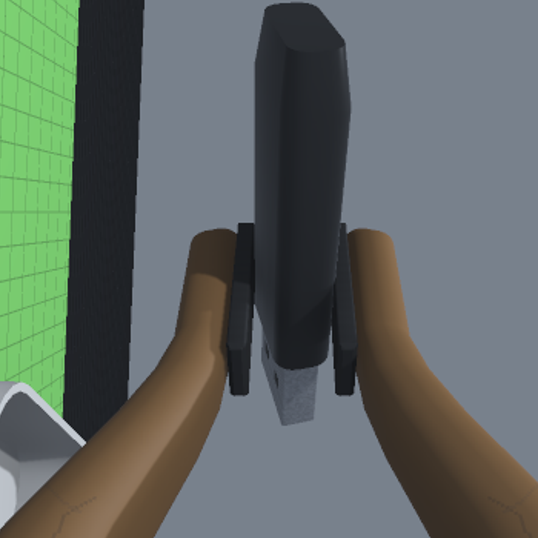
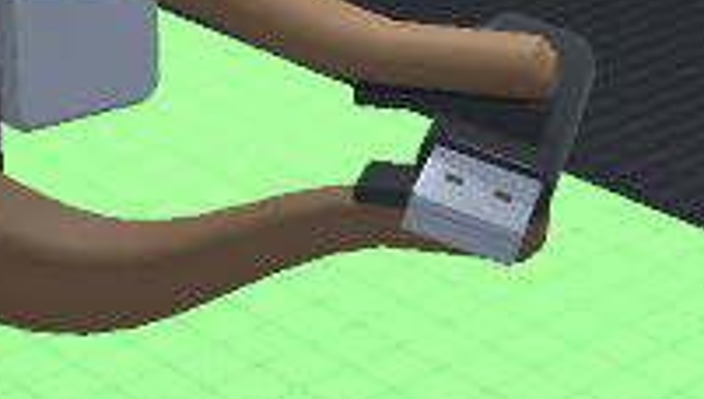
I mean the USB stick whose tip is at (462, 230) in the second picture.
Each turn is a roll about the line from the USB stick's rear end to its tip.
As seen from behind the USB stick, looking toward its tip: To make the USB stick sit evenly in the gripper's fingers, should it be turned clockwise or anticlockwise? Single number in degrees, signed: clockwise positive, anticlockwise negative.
15
